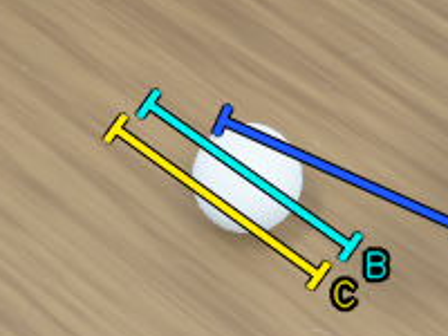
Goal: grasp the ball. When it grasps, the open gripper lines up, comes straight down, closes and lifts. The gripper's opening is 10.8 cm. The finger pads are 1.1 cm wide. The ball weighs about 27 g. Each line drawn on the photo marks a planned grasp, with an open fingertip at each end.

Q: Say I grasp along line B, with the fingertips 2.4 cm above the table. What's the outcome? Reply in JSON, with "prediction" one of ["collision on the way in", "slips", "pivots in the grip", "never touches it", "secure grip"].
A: {"prediction": "secure grip"}
